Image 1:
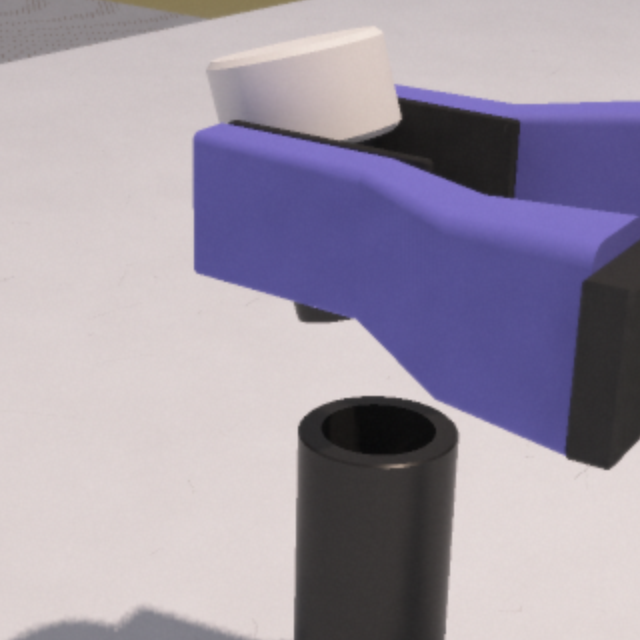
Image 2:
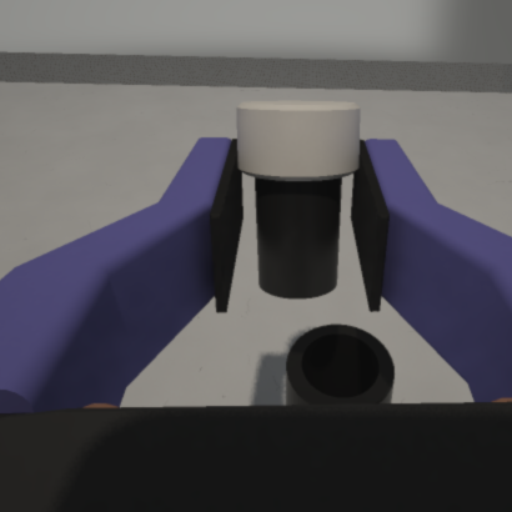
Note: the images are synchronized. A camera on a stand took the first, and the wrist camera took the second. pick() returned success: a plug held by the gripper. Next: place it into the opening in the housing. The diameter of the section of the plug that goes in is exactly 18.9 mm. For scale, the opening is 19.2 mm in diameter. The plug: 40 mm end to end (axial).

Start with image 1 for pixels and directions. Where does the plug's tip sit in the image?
(353, 305)
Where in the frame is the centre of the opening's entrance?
(378, 428)
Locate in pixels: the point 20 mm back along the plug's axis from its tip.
(324, 178)
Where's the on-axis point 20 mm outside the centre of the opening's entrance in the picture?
(383, 318)
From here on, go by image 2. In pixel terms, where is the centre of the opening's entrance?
(340, 363)
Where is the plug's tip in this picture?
(298, 281)
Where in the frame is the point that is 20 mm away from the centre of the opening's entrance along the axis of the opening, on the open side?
(344, 299)
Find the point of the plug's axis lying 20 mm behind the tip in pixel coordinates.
(298, 194)
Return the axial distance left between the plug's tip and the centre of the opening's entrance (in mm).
25.8
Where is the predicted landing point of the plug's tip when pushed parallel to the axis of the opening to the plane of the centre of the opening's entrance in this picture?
(296, 366)
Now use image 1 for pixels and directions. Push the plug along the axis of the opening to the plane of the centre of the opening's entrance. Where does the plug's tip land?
(348, 454)
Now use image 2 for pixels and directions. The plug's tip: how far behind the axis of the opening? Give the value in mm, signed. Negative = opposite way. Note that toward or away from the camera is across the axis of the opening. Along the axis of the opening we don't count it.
-1.6
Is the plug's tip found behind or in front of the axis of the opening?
in front
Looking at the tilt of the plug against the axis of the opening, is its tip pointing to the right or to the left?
right
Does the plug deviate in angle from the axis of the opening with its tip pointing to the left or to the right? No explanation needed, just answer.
right
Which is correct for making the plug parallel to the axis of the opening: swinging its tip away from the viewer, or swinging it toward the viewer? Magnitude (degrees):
17° away
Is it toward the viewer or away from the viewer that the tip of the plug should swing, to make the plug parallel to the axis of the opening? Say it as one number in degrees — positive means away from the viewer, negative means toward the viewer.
17
